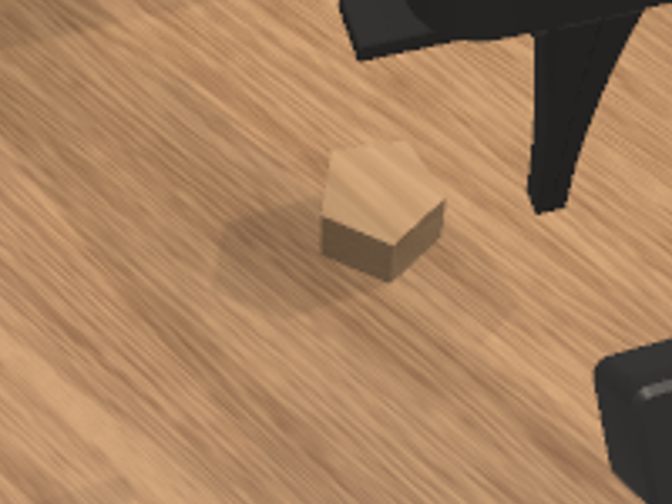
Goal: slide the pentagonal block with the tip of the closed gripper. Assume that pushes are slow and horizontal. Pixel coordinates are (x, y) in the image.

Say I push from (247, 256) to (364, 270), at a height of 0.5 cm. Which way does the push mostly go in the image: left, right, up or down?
right

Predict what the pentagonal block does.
It slides, and turns counterclockwise by about 10° (seen from above).
